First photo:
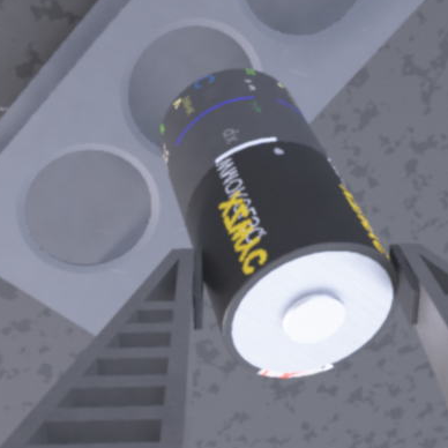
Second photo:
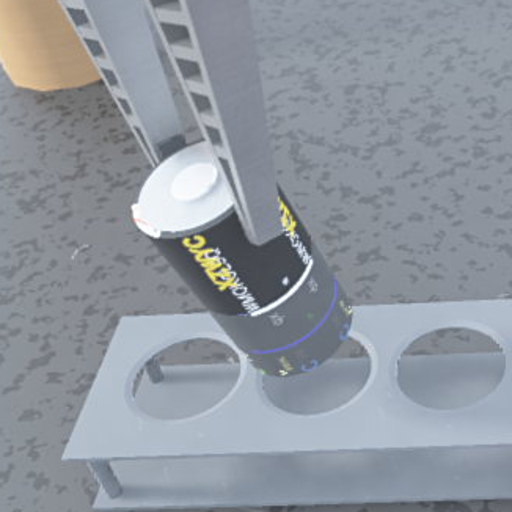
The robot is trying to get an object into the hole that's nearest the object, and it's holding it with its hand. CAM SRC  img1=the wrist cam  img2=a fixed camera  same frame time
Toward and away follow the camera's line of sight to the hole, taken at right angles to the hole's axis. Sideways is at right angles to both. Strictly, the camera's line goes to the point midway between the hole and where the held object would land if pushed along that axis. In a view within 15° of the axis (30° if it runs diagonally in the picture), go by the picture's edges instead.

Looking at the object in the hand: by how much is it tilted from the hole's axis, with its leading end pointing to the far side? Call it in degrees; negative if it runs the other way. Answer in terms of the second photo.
4

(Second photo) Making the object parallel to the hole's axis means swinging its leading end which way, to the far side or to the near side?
near side

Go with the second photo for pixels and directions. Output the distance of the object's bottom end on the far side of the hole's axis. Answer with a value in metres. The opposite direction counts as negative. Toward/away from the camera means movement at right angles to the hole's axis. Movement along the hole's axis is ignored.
-0.0039

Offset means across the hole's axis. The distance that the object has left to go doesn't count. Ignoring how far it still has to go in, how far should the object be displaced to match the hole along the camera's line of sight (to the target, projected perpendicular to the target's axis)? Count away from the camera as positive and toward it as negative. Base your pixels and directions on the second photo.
+3.9 mm

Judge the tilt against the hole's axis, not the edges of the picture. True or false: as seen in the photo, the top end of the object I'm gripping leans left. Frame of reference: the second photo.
True

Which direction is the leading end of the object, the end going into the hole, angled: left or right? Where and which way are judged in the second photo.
right

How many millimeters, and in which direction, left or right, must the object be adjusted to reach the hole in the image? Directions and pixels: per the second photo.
1.4 mm, right

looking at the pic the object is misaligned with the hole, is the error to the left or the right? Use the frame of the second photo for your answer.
to the left
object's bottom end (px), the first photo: (229, 132)
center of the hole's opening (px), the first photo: (193, 93)
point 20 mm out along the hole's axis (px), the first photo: (213, 118)
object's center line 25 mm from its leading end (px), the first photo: (258, 196)
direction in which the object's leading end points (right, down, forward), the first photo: [-0.24, -0.65, 0.72]
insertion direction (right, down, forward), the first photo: [-0.26, -0.46, 0.85]
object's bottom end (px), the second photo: (298, 328)
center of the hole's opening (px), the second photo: (316, 370)
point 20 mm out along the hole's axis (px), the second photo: (302, 324)
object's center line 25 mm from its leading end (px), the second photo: (260, 275)
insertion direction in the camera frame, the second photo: [0.09, 0.74, 0.67]
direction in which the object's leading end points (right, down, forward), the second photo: [0.26, 0.62, 0.74]
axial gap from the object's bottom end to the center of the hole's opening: 0.0227 m
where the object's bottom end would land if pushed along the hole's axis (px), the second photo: (315, 380)
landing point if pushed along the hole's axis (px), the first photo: (205, 103)

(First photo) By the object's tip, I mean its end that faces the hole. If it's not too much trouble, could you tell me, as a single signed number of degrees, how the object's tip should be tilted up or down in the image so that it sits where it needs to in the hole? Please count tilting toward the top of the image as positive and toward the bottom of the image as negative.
-13°

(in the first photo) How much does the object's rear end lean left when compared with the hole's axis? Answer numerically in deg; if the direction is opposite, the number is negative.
1
